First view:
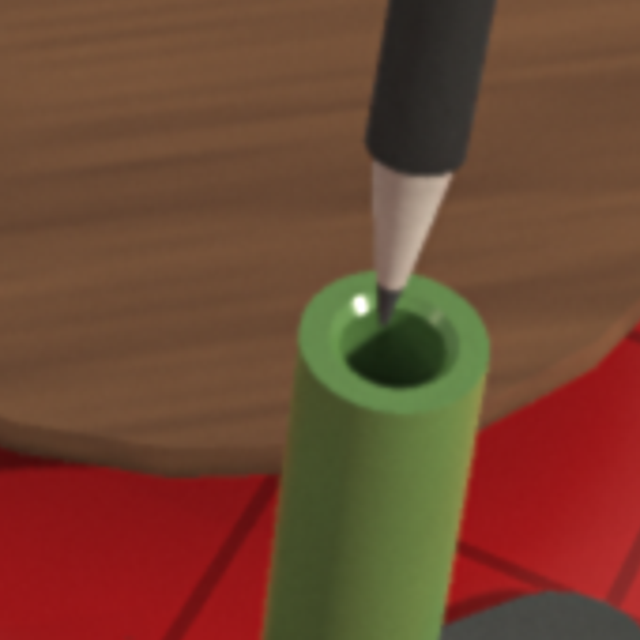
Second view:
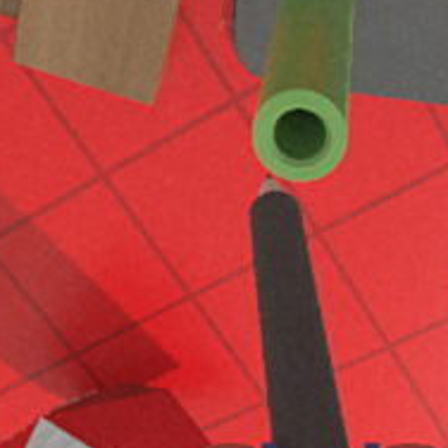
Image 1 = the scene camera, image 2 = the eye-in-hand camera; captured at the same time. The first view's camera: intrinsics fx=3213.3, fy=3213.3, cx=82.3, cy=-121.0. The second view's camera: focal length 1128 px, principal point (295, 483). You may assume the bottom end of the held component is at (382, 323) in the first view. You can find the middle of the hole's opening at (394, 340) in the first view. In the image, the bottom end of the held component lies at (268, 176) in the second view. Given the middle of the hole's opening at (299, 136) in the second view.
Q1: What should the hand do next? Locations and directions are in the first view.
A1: Swing the held component's rear end 9.3° toward the viewer, pivoting on its leading end. Move the held component 1 mm to the right and 5 mm away from the viewer. Then guide it straight in.
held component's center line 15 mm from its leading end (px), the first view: (414, 153)
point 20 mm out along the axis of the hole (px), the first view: (423, 147)
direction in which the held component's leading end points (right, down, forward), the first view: [-0.10, 0.86, 0.51]
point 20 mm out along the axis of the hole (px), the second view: (291, 198)
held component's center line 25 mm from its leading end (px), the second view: (279, 244)
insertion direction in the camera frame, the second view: [0.06, -0.65, 0.76]
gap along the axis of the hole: 7 mm
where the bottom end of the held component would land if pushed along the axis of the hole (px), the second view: (272, 155)
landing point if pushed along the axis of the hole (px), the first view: (373, 388)
